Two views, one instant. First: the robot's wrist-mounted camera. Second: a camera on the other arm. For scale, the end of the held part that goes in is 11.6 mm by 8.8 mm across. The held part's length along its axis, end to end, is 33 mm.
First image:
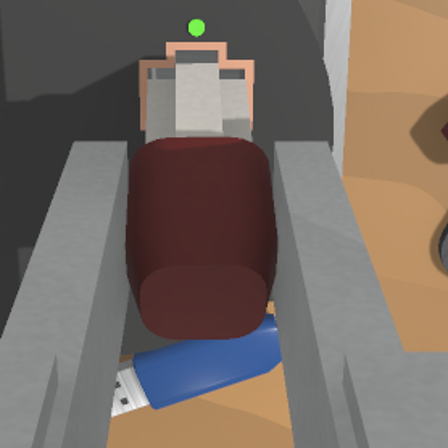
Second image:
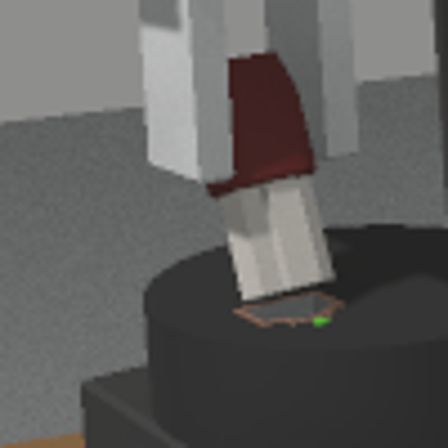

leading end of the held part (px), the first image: (196, 101)
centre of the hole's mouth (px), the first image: (196, 95)
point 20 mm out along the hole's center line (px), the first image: (197, 146)
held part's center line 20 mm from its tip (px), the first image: (200, 211)
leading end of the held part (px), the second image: (289, 290)
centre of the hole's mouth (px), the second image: (290, 307)
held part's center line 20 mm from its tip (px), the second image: (255, 151)
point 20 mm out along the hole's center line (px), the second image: (281, 168)
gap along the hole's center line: 0.3 cm
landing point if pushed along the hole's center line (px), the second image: (290, 307)
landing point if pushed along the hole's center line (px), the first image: (196, 95)

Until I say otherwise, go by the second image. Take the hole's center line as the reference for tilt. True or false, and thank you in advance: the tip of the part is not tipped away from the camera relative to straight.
True

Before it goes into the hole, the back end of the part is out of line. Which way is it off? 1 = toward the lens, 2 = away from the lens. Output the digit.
2

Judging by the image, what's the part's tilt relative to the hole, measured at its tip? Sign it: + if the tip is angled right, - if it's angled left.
10.2°

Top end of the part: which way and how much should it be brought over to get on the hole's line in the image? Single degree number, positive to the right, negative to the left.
10.2°
